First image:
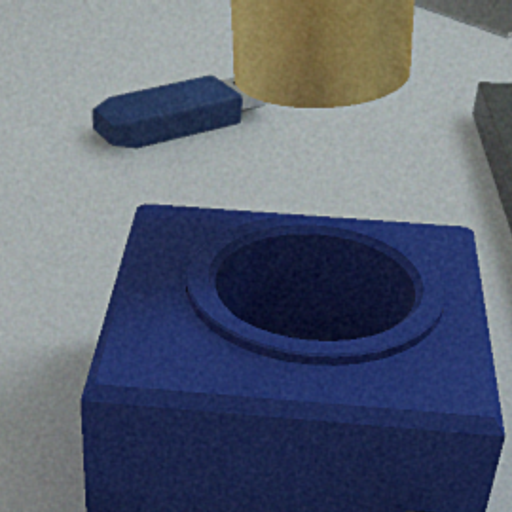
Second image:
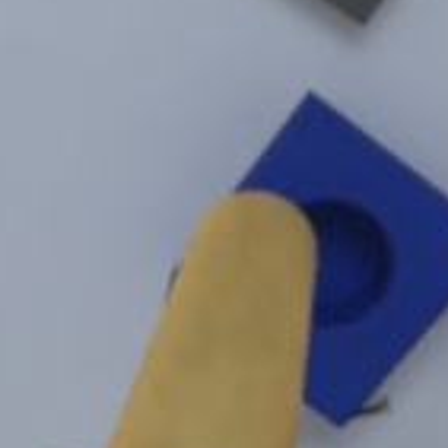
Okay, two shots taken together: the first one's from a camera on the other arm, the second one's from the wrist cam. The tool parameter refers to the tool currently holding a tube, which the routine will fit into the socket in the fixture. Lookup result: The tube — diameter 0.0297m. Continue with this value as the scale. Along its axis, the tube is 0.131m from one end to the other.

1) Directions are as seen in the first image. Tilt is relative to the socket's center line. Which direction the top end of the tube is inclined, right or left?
It is inclined to the left.
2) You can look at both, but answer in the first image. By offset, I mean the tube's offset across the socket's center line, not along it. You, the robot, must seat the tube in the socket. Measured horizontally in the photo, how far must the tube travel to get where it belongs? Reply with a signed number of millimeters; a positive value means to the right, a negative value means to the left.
+2.5 mm
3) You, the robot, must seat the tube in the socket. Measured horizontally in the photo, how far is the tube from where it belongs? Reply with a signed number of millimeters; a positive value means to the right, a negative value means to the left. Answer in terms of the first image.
-2.5 mm
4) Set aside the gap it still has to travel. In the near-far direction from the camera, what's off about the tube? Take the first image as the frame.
It's too far from the camera.
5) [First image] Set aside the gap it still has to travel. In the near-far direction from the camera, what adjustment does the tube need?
Move it nearer the camera.
